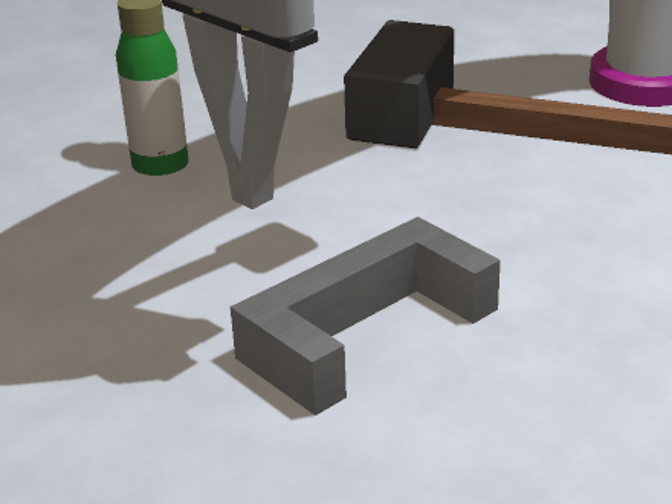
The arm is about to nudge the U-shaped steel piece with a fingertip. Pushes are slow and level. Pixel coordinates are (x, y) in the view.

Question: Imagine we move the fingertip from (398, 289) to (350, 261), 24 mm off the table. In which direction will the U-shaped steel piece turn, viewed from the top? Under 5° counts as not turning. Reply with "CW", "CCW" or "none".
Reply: CCW
